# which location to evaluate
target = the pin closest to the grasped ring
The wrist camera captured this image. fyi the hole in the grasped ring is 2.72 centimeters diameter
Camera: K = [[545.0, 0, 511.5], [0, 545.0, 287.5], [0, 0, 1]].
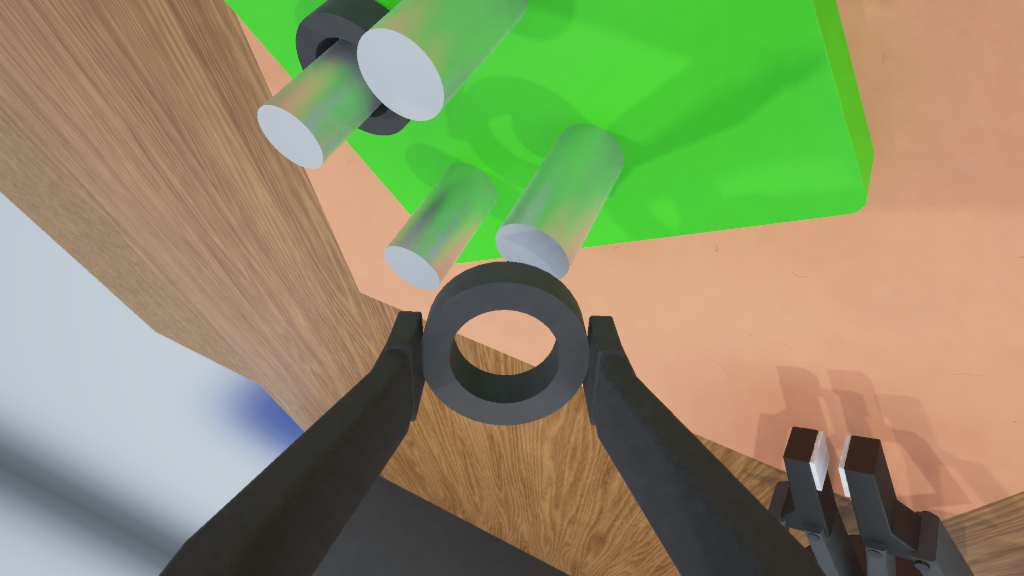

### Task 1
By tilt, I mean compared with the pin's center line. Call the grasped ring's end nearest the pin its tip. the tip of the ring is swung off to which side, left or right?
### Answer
left
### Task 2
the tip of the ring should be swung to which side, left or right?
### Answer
right
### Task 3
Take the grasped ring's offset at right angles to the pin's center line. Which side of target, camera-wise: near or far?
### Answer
Far.
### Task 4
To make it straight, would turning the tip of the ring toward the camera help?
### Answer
Yes
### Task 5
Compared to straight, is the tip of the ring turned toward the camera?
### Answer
No
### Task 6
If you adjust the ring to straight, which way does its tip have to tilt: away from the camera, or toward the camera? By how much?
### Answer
Toward the camera, 36 degrees
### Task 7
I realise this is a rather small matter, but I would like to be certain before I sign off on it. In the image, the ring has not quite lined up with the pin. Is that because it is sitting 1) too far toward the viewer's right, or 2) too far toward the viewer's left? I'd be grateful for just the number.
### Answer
1
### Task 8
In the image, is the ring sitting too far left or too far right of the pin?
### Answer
Right
